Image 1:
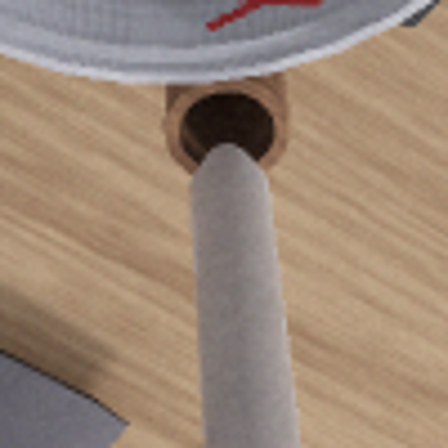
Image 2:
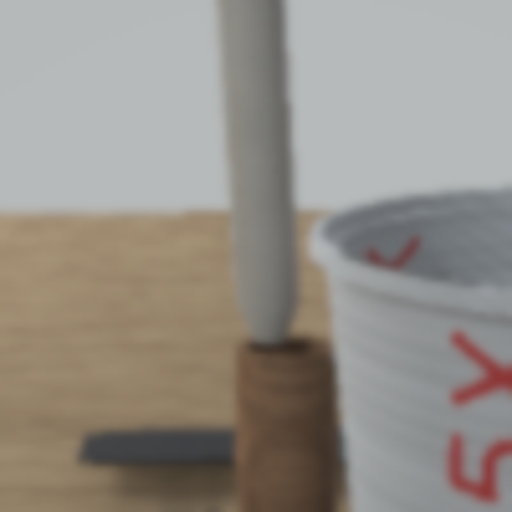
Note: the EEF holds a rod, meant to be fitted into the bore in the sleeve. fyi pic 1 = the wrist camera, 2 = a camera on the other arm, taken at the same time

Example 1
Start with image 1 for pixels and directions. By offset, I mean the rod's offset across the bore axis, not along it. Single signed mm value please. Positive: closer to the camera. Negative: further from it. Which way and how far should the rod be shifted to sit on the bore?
3.5
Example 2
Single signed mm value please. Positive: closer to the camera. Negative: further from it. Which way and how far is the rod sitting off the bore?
-3.5
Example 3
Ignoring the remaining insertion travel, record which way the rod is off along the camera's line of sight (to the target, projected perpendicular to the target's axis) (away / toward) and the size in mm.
Away, 3.5 mm
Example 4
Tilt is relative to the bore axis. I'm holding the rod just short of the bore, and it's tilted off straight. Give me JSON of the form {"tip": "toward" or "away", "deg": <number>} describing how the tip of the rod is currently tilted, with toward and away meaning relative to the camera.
{"tip": "toward", "deg": 2.1}
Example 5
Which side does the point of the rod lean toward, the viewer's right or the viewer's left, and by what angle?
The viewer's left, 1.8°
